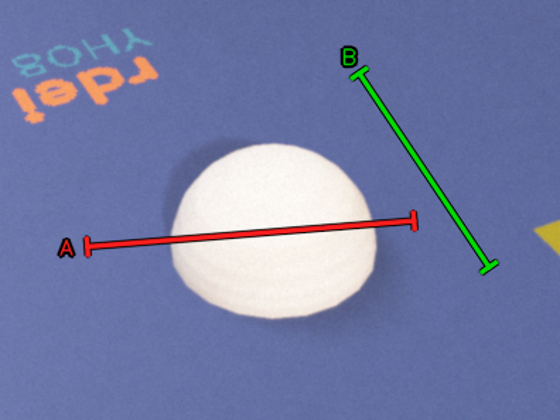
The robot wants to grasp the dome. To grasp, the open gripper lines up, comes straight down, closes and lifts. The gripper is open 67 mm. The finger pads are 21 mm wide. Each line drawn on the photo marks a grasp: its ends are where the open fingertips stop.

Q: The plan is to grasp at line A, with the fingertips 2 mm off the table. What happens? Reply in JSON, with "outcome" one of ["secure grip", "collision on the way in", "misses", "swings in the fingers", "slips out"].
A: {"outcome": "secure grip"}
